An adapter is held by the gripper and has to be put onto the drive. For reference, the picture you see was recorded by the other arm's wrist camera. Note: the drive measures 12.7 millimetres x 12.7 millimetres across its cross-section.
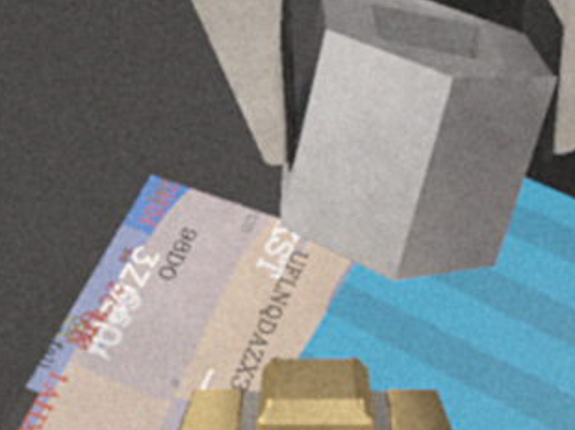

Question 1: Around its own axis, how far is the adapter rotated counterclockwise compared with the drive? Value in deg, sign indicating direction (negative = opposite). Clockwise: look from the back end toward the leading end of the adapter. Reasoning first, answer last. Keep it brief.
Across its leading end, its midline runs from [281, 198] to [483, 236]
Matched to the drive, that would run from [281, 196] to [484, 238]
So it's rolled about 1° counterclockwise
So: 1
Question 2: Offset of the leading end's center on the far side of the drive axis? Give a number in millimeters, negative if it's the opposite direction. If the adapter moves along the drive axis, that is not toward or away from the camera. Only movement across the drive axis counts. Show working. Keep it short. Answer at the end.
Leading end at [383, 217], drive at [315, 378]
Gap along the axis ≈ 17.7 mm
Pushed straight on, it lands at [380, 358]
Its miss has a component of 21.2 px to the far side
Scale that way ≈ 4.37 px/mm
Offset = 21.2 / 4.37 = 4.9 mm
So: 4.9
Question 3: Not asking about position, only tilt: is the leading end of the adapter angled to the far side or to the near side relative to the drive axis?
far side
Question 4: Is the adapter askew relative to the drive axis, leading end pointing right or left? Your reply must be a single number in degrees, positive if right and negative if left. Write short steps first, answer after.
Leading end at [383, 217]
20 mm back along its center line: [428, 55]
If it were straight, that would be at [386, 45]
The difference has a component of 40.6 px right
At about 9.27 px/mm, that's 40.6 / 9.27 = 4.4 mm
Its back end leans asin(4.4 / 20) = 13° that way, so its leading end points left
So: -13
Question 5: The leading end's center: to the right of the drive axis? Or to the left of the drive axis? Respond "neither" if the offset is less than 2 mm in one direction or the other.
right
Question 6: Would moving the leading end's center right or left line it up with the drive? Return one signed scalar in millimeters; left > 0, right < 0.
7.6
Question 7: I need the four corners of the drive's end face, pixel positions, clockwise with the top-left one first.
[271, 355], [359, 355], [363, 403], [267, 403]
